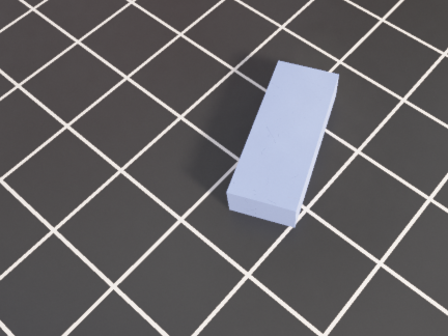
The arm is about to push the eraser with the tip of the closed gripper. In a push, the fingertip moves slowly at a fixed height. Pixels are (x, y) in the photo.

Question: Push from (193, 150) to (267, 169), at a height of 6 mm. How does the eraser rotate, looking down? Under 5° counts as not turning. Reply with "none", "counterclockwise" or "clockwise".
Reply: counterclockwise
